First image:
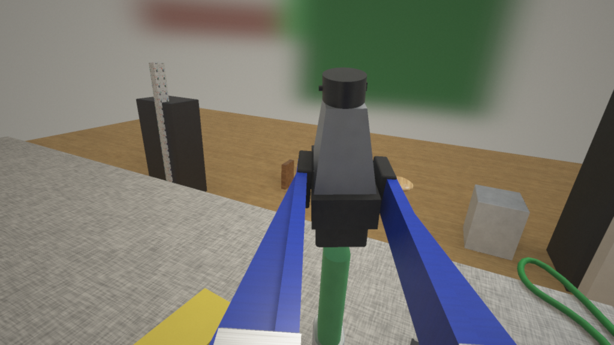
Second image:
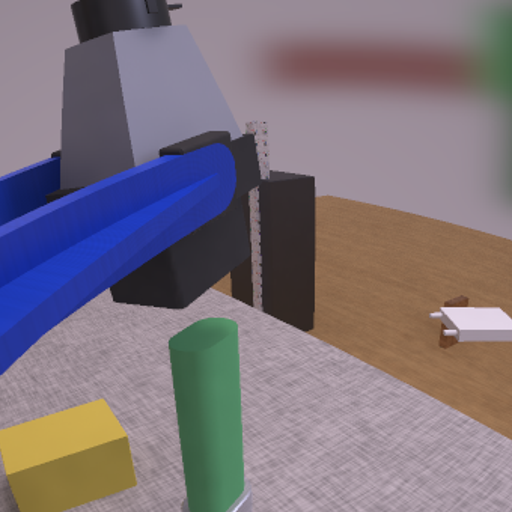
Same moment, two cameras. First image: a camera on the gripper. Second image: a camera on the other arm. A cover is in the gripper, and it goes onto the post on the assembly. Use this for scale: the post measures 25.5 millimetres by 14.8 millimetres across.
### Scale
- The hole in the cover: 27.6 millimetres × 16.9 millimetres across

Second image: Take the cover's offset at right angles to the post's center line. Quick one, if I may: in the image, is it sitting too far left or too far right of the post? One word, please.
left
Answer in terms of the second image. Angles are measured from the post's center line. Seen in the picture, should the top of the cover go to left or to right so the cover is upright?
right
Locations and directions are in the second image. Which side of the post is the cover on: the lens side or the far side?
the lens side
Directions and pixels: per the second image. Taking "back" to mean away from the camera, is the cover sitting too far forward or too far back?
too far forward
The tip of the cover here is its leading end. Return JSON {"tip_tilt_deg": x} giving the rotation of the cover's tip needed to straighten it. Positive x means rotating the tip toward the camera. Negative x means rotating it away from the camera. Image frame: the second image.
{"tip_tilt_deg": 4}
